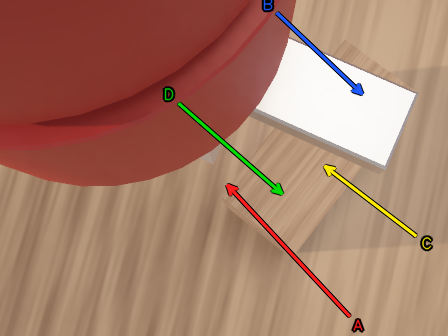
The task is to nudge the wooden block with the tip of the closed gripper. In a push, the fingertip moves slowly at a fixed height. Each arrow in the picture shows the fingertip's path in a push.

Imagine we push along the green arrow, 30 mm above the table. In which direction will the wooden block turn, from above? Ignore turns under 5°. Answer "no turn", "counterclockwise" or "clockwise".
counterclockwise
